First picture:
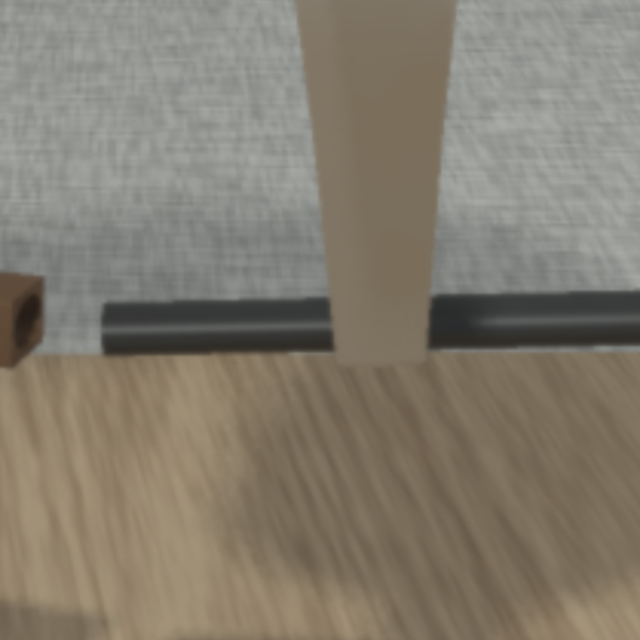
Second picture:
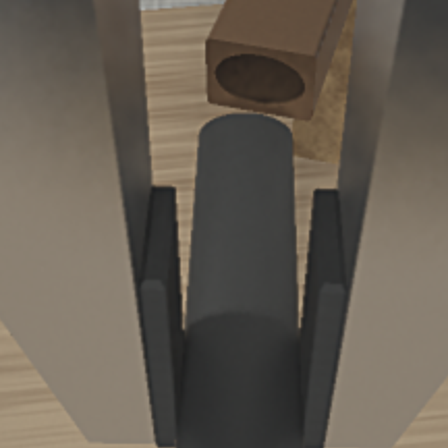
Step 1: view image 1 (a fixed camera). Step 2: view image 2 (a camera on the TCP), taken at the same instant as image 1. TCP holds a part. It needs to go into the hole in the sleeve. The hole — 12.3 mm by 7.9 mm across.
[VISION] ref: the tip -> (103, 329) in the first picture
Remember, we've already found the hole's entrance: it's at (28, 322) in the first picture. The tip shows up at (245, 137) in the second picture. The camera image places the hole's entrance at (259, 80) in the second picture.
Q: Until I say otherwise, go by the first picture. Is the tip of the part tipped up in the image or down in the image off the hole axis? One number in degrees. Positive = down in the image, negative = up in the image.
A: 8
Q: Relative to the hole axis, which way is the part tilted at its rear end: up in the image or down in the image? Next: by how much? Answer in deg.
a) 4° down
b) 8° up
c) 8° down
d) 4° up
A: b
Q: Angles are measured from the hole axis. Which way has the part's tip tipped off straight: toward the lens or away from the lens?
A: Toward the lens, by 13°.
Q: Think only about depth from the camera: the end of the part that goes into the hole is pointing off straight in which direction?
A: Toward the camera
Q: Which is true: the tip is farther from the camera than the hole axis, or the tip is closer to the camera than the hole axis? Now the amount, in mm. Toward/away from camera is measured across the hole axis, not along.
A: 1.1 mm farther
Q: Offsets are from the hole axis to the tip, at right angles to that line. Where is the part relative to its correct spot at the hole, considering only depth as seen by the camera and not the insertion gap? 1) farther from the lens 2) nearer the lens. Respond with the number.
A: 1
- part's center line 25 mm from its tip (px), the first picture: (278, 325)
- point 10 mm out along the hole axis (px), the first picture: (93, 329)
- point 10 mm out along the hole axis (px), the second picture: (239, 129)
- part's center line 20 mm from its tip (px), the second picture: (243, 249)
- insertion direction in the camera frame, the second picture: [0.27, -0.78, 0.56]
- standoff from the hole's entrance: 11.2 mm
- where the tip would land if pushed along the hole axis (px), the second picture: (267, 82)
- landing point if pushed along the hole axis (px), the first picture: (30, 320)
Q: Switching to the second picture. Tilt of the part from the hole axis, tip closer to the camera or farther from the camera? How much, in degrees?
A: 8° farther
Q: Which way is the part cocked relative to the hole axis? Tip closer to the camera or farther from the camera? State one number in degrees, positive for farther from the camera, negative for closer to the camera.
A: 8
